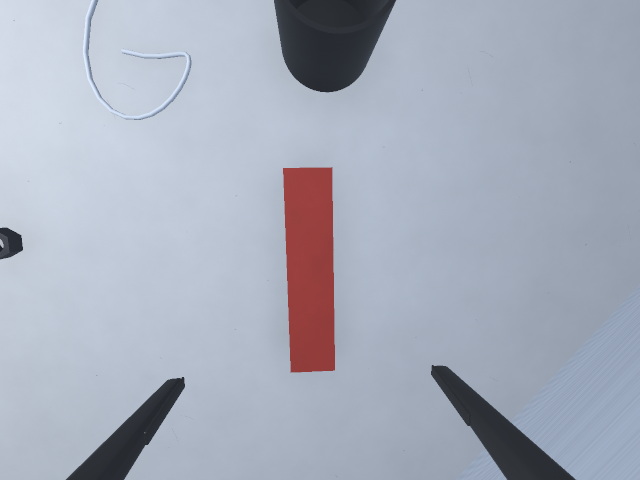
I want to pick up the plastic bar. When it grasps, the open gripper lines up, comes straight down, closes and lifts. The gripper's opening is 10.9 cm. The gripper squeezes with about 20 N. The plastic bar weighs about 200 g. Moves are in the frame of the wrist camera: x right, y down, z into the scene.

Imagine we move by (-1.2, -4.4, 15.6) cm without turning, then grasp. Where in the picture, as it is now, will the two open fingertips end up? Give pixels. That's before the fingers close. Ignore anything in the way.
(247, 258) and (358, 255)

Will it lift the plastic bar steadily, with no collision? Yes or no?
Yes
